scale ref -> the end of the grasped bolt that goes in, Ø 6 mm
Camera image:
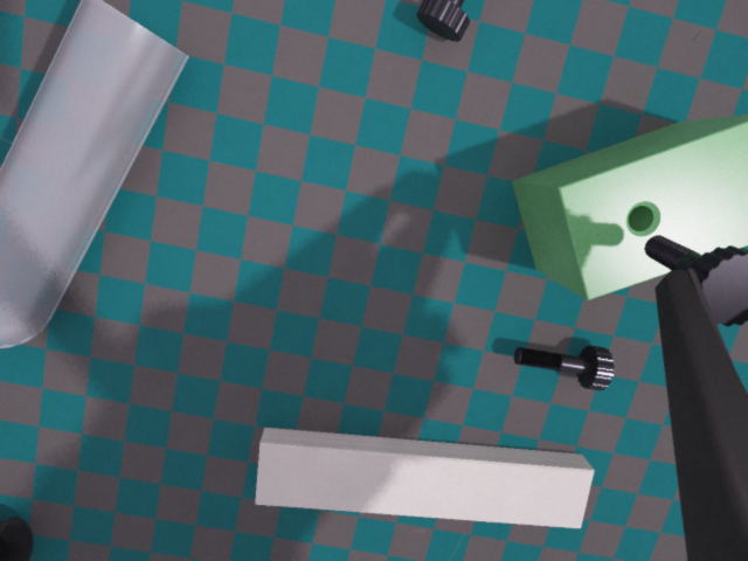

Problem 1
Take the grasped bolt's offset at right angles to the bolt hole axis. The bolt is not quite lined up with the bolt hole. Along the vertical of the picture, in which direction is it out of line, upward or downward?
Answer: Downward
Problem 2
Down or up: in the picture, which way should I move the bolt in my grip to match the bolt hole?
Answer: up
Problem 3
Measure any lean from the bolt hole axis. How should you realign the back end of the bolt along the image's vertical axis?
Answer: Tilt it up
